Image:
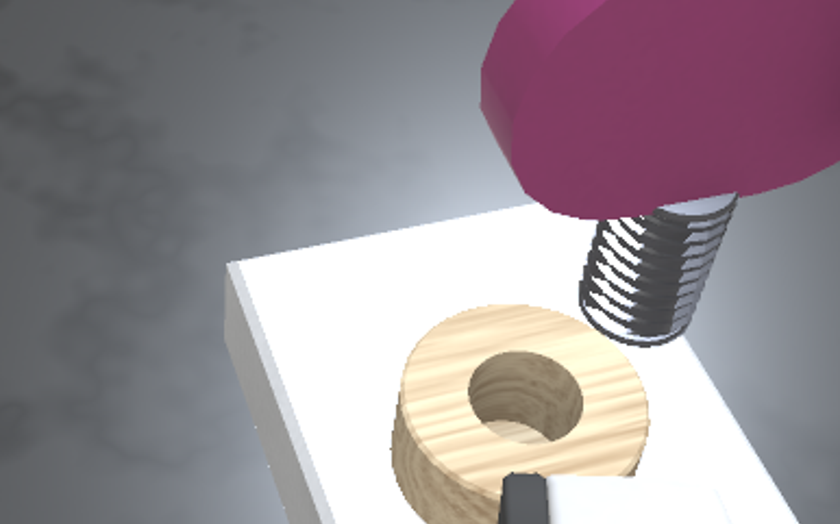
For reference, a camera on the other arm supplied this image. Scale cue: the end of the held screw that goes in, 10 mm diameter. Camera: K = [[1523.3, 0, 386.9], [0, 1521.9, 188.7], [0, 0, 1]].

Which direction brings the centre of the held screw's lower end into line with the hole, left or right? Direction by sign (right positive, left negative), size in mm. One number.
-7

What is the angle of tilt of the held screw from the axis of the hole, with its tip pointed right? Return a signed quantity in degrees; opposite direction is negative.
-1

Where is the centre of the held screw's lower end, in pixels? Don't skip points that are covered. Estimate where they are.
(632, 304)

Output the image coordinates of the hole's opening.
(525, 396)

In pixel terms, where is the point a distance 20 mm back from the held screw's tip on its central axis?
(693, 132)

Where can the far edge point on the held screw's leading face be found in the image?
(642, 265)

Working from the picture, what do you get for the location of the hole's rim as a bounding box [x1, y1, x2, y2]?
[468, 351, 583, 444]

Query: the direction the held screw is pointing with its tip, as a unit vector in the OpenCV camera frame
[-0.11, 0.70, 0.71]

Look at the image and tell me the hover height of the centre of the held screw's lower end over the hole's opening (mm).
16

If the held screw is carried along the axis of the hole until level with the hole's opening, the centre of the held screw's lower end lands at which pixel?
(597, 417)

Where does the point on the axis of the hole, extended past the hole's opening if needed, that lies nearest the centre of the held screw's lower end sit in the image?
(554, 282)

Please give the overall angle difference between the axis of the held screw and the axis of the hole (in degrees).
1
